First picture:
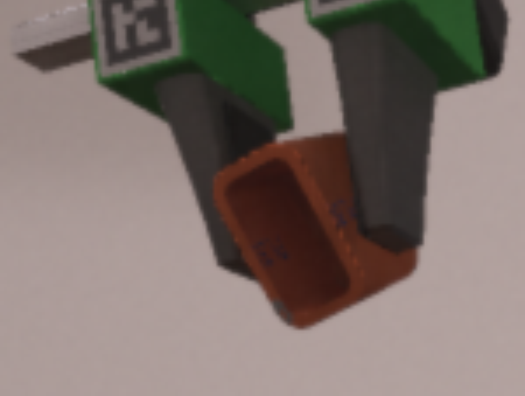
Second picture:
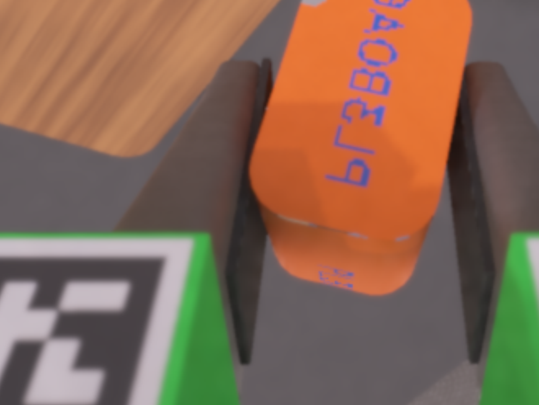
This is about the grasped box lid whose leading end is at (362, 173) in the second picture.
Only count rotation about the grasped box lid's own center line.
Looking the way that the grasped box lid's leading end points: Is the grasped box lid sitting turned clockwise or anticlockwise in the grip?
clockwise
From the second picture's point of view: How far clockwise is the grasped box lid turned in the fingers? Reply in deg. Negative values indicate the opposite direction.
+13
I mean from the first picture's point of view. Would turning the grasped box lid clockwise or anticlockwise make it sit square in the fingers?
clockwise
